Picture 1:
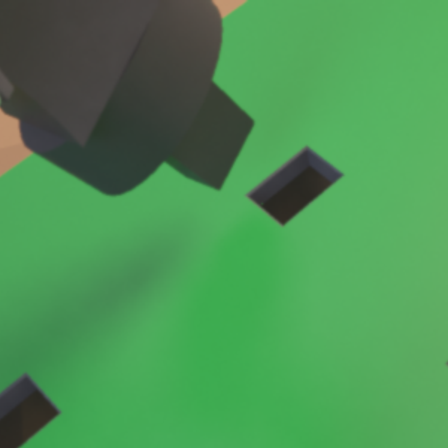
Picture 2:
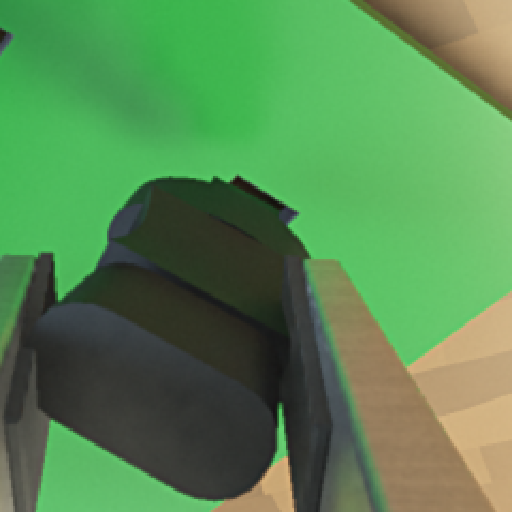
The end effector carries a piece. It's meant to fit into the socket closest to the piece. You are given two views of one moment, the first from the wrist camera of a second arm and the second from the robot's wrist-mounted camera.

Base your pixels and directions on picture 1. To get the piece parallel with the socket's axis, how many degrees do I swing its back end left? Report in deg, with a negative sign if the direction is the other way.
-22
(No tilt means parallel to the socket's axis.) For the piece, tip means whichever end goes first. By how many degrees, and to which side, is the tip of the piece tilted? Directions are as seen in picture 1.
22° to the right
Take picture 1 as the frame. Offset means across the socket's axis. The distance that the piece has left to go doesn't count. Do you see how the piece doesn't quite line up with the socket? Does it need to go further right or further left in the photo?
It needs to go further right.
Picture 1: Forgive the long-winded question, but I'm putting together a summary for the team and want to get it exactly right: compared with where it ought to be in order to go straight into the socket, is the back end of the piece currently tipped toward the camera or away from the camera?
Toward
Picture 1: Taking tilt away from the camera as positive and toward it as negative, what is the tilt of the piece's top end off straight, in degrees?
-3°
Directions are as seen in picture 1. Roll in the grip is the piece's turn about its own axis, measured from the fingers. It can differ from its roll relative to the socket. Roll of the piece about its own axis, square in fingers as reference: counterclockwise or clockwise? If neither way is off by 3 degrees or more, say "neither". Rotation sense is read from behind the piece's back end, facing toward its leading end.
Clockwise
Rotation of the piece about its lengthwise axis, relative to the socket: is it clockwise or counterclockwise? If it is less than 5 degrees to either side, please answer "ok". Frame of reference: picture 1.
Counterclockwise
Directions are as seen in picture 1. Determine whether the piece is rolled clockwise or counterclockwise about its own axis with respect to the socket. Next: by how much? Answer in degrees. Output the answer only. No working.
13 degrees counterclockwise
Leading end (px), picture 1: (222, 151)
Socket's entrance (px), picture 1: (294, 185)
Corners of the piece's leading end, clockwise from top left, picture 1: (223, 113), (254, 124), (220, 190), (190, 178)
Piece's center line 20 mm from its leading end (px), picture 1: (131, 75)
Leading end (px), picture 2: (237, 210)
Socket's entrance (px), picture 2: (251, 210)
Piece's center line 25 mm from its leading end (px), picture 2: (209, 269)
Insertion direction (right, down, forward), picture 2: [0.04, -0.63, 0.77]
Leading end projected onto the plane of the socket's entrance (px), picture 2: (234, 168)
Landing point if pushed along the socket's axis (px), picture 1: (238, 196)
